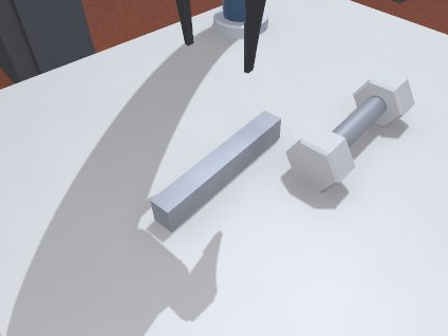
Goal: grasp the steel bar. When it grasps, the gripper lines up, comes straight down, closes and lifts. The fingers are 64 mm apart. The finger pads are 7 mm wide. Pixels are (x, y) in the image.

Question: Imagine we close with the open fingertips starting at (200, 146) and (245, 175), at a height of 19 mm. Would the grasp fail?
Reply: No.
